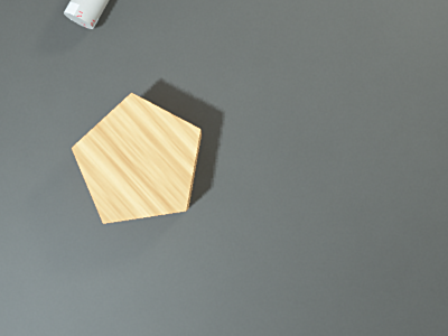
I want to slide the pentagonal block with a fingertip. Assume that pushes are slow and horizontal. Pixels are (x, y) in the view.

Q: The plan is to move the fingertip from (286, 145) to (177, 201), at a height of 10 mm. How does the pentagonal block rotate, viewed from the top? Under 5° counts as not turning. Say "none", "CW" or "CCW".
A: CW
